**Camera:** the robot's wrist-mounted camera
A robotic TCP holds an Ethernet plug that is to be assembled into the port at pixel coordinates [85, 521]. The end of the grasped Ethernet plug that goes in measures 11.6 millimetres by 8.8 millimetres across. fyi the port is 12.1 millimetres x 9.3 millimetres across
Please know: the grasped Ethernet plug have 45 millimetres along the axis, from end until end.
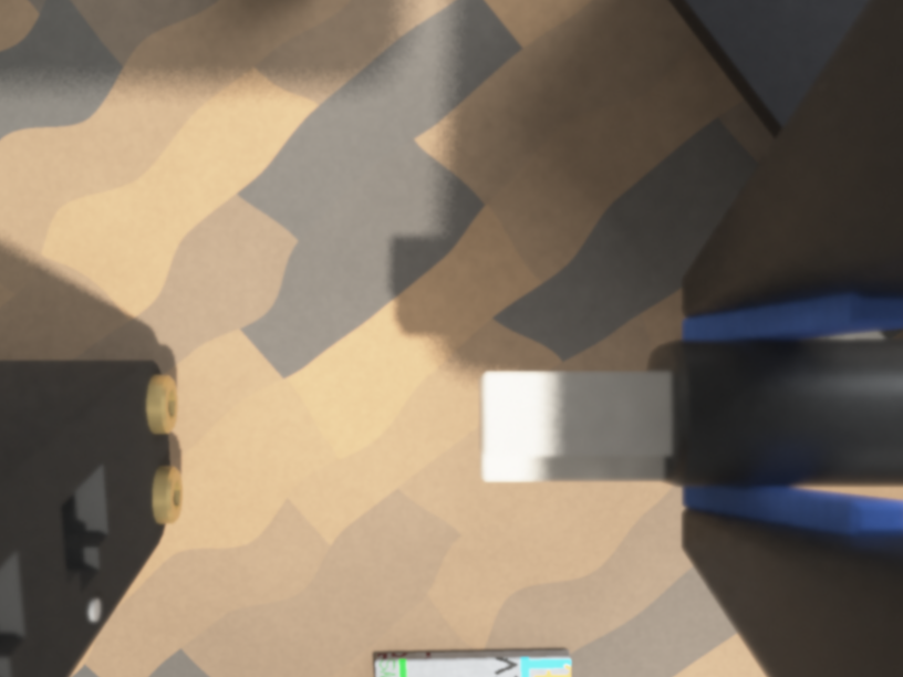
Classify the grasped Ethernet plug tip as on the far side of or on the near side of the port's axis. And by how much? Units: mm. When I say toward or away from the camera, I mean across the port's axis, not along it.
near side, 5 mm

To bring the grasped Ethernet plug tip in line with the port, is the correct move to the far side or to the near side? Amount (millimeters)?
far side, 5 mm

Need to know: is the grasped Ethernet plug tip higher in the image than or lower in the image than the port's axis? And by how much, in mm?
higher, 10 mm

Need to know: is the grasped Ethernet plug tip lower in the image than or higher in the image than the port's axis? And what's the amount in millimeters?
higher, 10 mm

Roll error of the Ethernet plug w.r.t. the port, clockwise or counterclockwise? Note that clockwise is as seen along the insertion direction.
clockwise

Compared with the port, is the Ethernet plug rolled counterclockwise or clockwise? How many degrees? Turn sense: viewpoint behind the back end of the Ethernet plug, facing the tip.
clockwise, 14.6°
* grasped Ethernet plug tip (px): (480, 413)
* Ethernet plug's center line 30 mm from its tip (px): (843, 412)
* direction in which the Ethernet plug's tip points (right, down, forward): [-1.00, 0.00, 0.05]
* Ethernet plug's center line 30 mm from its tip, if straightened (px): (844, 414)
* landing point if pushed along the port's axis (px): (69, 412)
